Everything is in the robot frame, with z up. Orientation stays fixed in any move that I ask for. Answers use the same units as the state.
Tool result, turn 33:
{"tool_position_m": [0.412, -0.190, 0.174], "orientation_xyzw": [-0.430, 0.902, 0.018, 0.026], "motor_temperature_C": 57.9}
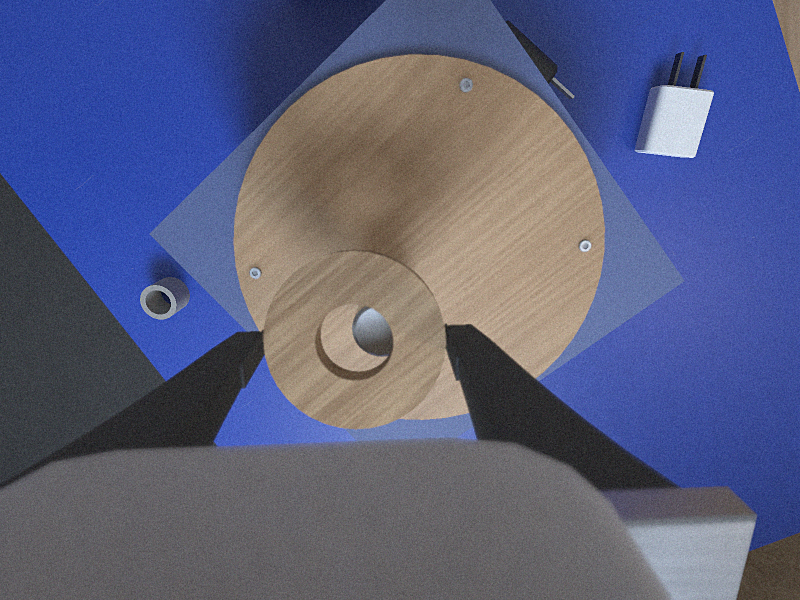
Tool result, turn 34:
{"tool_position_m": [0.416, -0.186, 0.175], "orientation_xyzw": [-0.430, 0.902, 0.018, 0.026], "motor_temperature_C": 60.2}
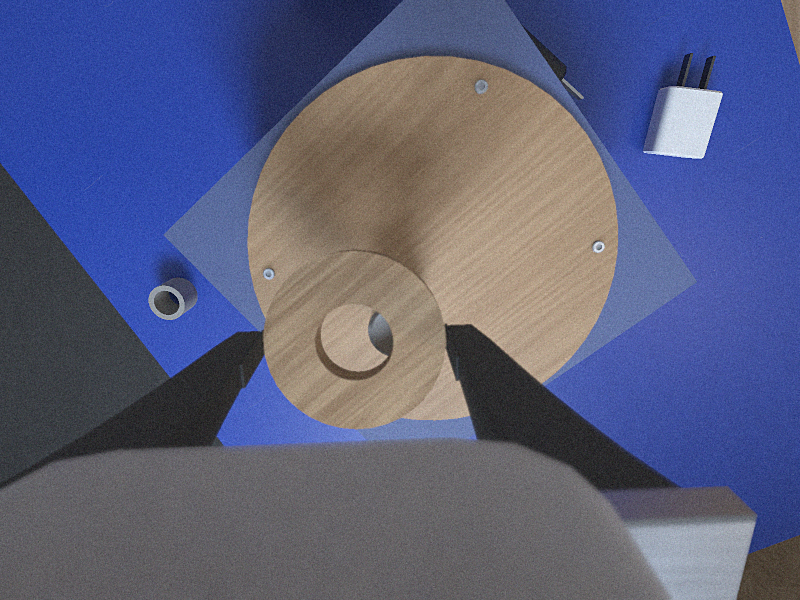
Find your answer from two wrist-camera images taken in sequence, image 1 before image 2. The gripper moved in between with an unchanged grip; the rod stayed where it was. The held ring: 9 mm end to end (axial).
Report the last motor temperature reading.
60.2 C
